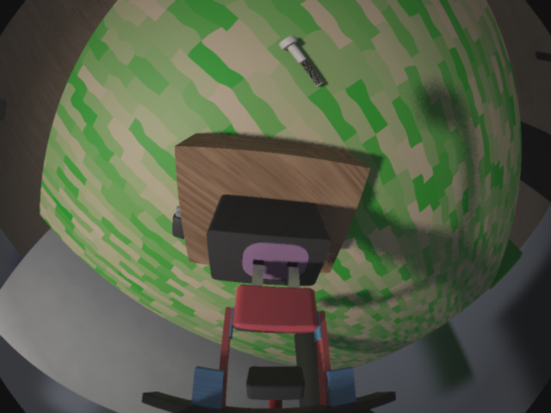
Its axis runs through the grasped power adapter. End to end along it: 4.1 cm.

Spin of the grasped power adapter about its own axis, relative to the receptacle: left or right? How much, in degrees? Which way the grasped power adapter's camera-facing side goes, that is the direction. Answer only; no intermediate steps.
0°
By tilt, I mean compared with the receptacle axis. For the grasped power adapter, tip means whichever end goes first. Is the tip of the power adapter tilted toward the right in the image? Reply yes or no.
yes
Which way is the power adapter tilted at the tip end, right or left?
Right
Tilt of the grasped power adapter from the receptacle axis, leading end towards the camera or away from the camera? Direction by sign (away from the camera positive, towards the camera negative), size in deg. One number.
-11
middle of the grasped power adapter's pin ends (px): (275, 267)
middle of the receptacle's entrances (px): (275, 263)
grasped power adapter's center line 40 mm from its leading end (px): (275, 329)
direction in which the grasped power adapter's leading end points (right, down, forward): [0.00, -0.67, 0.74]
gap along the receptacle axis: 3.6 mm
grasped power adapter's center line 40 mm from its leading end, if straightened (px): (278, 324)
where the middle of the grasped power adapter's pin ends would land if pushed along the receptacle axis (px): (275, 263)
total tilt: 12°
